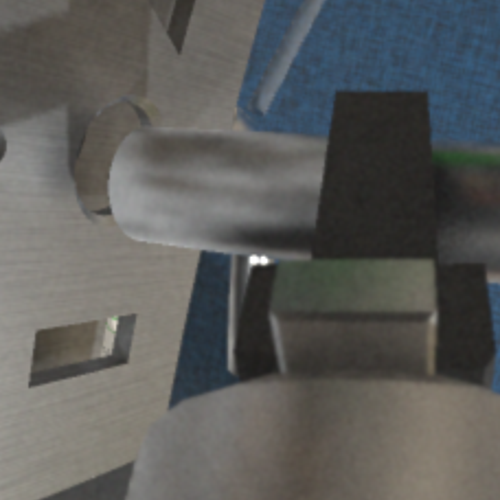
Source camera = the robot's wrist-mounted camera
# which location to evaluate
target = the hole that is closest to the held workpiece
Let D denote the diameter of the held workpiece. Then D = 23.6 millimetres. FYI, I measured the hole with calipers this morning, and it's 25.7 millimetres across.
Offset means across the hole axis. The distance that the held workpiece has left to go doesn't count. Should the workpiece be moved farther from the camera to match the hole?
Yes
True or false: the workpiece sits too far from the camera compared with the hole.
False
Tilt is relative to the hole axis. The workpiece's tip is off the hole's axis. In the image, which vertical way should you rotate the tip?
Up
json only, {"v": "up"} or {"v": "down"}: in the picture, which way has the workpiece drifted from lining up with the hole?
{"v": "down"}
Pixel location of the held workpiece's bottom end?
(138, 183)
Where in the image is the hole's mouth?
(122, 161)
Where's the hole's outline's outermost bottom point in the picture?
(103, 217)
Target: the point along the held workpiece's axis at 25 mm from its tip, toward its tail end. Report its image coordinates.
(239, 192)
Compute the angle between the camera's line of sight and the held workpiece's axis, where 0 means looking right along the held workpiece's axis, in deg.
51
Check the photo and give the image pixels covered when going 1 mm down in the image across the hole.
4.6
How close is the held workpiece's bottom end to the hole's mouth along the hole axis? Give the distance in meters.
0.0085 m
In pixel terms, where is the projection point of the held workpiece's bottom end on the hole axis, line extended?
(151, 172)
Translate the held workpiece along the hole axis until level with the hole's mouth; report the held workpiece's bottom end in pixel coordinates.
(109, 172)
